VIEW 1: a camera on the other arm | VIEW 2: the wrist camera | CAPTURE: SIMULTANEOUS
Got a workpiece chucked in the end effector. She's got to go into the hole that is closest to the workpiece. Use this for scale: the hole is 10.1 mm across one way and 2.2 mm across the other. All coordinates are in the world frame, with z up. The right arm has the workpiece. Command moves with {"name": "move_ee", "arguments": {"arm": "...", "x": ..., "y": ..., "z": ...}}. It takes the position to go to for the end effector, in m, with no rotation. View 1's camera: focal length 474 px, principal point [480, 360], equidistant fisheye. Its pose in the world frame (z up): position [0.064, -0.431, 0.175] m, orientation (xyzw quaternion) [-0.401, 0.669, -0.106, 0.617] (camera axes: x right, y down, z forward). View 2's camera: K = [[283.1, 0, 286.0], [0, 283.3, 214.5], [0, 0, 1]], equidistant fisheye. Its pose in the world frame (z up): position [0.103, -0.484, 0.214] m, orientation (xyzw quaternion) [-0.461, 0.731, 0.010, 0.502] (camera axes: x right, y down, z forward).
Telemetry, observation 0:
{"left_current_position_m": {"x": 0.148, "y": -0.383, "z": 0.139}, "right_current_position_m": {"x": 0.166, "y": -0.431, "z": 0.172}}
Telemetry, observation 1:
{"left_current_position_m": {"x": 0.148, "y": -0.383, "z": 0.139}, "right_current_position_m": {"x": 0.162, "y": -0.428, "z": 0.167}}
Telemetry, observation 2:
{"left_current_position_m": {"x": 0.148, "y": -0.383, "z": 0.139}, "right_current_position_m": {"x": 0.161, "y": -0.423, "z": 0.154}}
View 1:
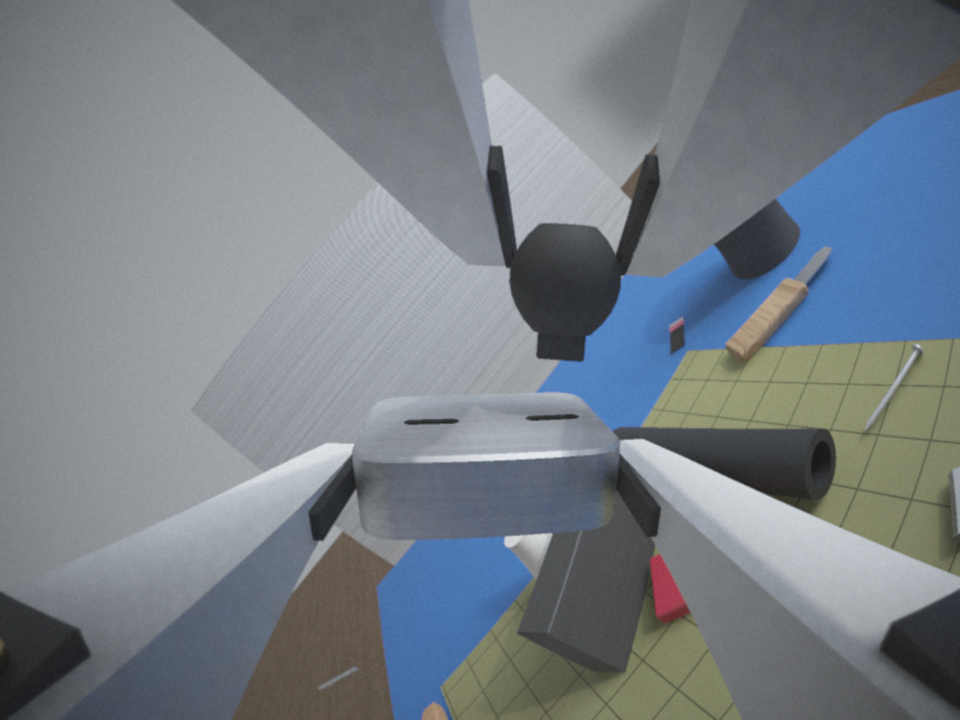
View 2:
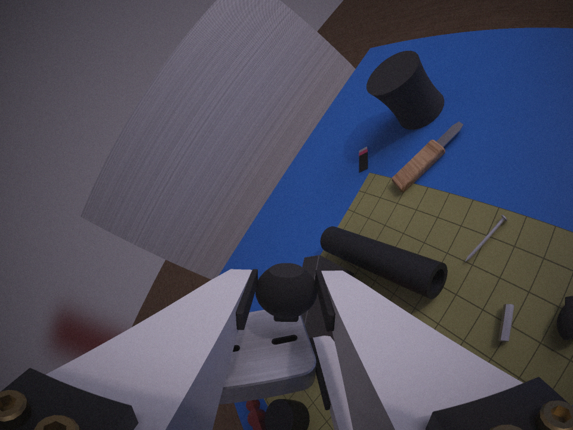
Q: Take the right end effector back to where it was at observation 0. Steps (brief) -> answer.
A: Now at {"x": 0.161, "y": -0.423, "z": 0.154}
Move by {"x": 0.005, "y": -0.008, "z": 0.018}
x: 0.161 + 0.005 = 0.166
y: -0.423 - 0.008 = -0.431
z: 0.154 + 0.018 = 0.172
Answer: {"name": "move_ee", "arguments": {"arm": "right", "x": 0.166, "y": -0.431, "z": 0.172}}
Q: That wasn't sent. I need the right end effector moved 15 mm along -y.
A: {"name": "move_ee", "arguments": {"arm": "right", "x": 0.161, "y": -0.438, "z": 0.154}}
